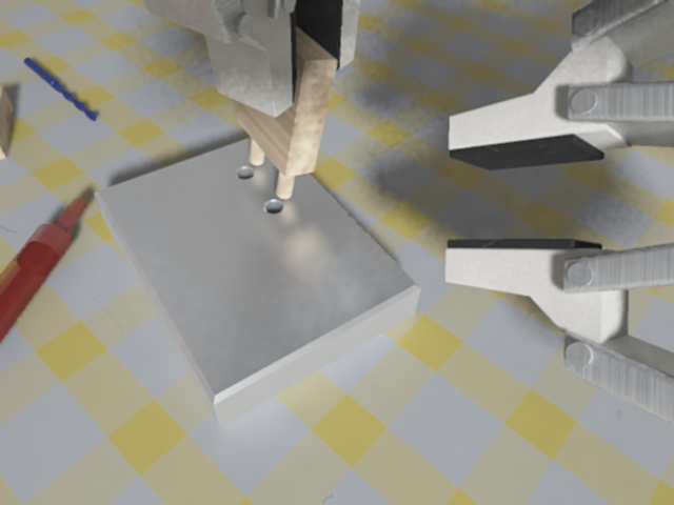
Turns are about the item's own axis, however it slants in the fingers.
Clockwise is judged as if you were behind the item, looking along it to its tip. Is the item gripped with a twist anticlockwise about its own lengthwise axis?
no

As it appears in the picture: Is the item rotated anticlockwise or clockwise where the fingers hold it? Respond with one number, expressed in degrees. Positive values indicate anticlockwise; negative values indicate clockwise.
-24.5

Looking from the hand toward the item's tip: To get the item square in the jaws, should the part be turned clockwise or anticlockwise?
anticlockwise

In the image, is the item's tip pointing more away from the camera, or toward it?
away

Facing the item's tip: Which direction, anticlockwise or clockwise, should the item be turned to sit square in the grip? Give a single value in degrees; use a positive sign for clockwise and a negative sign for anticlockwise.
+24.5
